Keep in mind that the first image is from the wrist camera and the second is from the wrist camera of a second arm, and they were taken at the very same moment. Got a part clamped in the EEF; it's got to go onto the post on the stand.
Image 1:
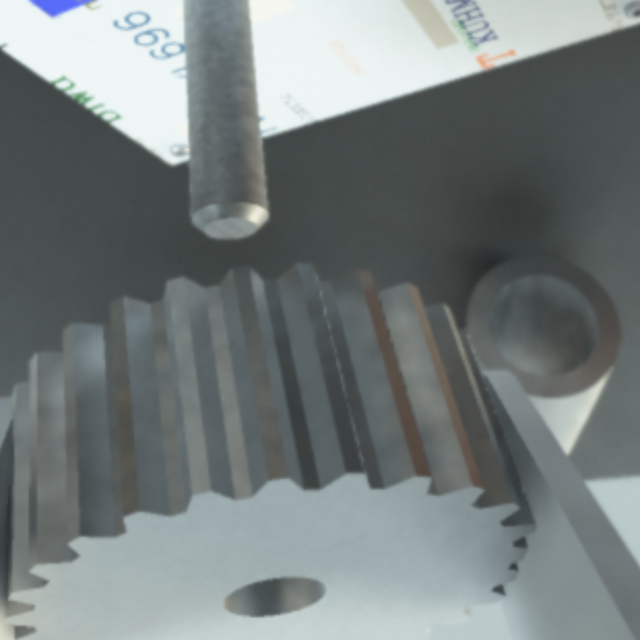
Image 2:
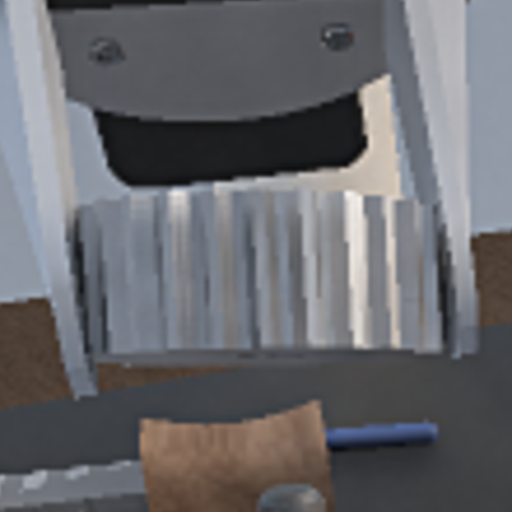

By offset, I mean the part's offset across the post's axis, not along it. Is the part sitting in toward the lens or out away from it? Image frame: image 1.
out

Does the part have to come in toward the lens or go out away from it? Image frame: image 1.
in

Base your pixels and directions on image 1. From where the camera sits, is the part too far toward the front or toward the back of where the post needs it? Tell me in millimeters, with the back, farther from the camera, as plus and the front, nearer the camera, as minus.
+1.0 mm

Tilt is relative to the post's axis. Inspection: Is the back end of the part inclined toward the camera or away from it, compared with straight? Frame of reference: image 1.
The back end is inclined 15° toward the camera.

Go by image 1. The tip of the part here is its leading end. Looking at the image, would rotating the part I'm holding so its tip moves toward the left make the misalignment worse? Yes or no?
Yes

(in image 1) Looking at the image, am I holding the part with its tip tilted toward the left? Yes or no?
Yes
